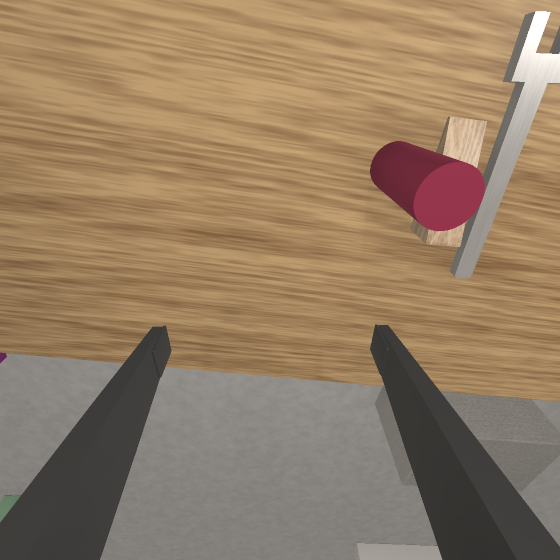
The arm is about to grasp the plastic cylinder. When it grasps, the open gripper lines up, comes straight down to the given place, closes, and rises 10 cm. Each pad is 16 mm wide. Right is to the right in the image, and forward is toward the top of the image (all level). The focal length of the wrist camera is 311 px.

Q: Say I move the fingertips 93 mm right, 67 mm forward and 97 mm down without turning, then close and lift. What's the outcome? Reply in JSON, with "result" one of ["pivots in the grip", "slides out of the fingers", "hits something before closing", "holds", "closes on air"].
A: {"result": "holds"}
